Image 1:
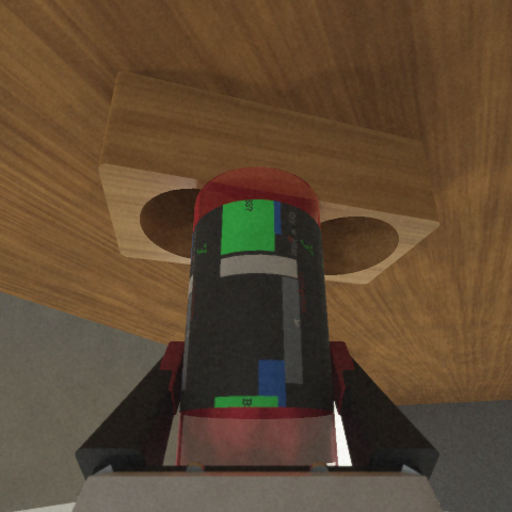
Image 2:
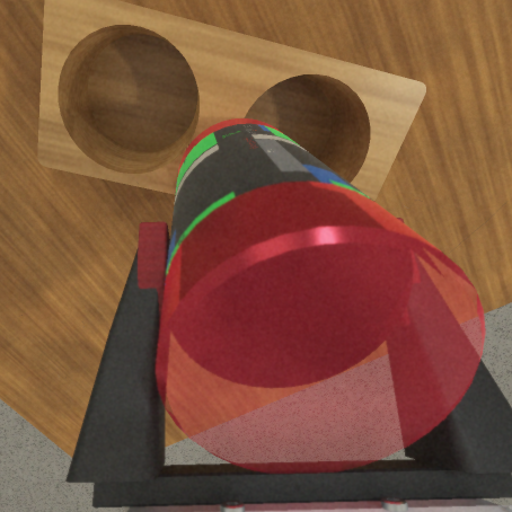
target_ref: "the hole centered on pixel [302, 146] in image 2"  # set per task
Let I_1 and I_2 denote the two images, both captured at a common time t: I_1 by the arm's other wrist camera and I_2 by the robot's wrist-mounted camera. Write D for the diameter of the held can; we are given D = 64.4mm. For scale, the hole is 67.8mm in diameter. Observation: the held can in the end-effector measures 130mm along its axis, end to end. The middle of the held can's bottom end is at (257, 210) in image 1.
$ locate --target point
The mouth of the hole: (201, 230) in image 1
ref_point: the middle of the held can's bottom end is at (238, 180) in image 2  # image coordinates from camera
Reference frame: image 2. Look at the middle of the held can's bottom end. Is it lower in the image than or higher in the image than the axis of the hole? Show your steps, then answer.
Leading end at (238, 180), hole at (302, 146)
Gap along the axis ≈ 0.2 mm
Pushed straight in, it lands at (238, 180)
Its miss has a component of 34.0 px down in the image
Scale that way ≈ 1.9 px/mm
Offset = 34.0 / 1.9 = 17.9 mm
Answer: lower

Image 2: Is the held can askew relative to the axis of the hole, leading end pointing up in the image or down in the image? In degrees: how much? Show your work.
Leading end at (238, 180)
50 mm back along its center line: (253, 218)
If it were straight, that would be at (253, 218)
The difference has a component of 0.0 px up in the image
At about 2.31 px/mm, that's 0.0 / 2.31 = 0.0 mm
Its rear end leans asin(0.0 / 50) = 0° that way
Answer: 0°
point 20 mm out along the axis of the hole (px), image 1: (199, 260)
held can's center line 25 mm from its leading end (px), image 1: (257, 252)
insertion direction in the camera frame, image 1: [0.00, -0.94, 0.33]
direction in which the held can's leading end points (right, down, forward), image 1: [0.00, -0.94, 0.33]
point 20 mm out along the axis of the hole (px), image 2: (315, 156)
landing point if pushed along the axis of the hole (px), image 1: (257, 210)

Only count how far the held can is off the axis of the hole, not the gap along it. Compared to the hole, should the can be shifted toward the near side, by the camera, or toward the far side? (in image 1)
Toward the far side, 20.7 mm.

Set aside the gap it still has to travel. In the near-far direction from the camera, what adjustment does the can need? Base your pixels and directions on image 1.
Move it farther from the camera.
